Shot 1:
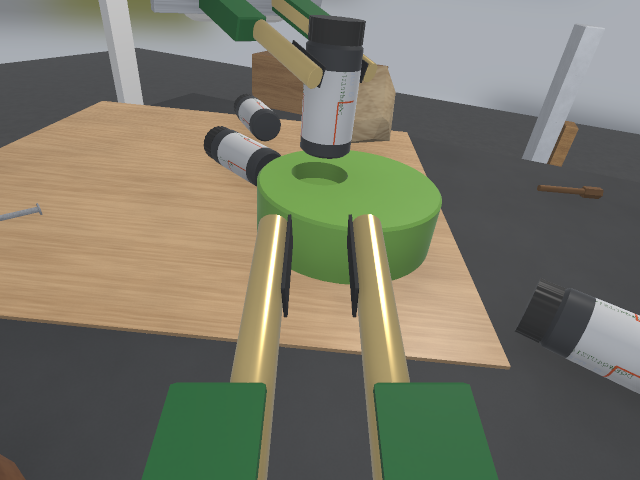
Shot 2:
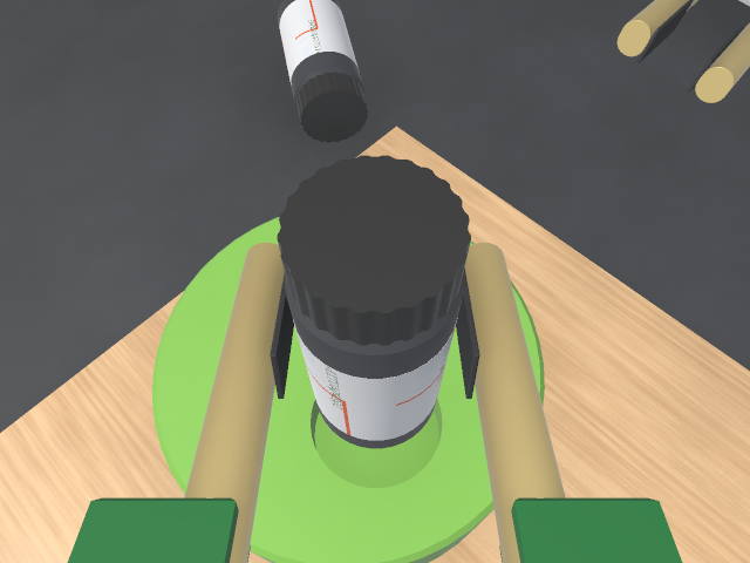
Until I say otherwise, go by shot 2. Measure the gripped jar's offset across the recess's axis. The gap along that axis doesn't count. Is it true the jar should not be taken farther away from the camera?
Yes
